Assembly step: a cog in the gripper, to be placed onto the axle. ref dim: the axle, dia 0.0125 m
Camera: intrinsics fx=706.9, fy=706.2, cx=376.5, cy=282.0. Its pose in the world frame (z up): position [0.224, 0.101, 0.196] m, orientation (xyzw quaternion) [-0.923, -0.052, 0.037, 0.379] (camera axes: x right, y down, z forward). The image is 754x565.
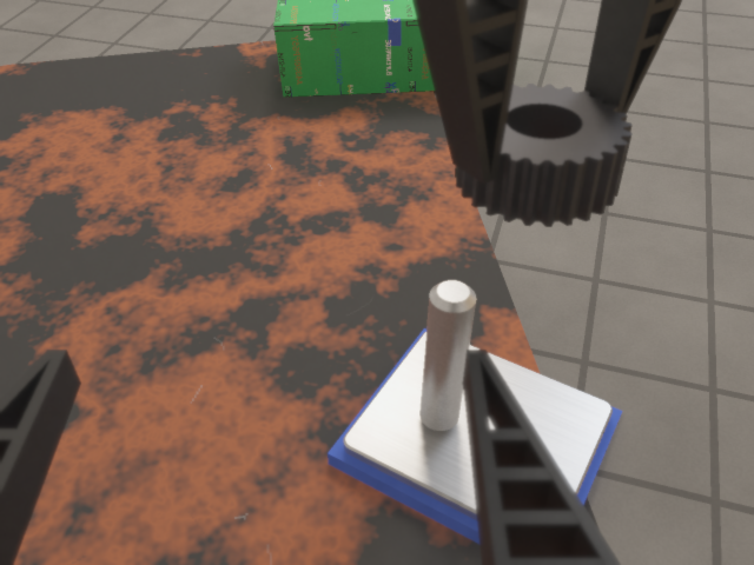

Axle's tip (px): (453, 291)
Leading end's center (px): (535, 180)
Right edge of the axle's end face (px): (469, 293)
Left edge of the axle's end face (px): (437, 288)
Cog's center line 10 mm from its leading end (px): (541, 138)
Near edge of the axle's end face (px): (451, 301)
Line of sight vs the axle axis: 49°
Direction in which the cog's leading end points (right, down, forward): [0.02, 0.76, 0.65]
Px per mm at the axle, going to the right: 3.8
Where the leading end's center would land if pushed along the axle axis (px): (508, 322)
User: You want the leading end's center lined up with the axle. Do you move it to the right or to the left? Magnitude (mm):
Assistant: Left, 15.0 mm
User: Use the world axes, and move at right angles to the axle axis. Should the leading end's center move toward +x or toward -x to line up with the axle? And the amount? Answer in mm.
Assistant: -x, 14.2 mm
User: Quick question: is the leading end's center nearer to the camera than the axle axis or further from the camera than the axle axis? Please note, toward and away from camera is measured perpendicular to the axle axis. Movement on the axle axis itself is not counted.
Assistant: Nearer
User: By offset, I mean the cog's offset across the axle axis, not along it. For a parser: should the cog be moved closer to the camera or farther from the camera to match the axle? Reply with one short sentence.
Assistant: It should be moved farther from the camera.
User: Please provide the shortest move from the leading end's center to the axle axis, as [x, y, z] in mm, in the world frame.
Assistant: [-14.2, 10.1, -0.3]
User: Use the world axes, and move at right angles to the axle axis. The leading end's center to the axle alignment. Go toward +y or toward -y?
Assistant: +y
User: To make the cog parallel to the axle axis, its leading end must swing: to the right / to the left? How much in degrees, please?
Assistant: Left, 2°
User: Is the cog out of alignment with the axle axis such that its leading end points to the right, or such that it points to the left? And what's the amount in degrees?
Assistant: Right, 2°
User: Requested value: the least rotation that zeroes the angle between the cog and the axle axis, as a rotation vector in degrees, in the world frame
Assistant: [1, 2, 0]
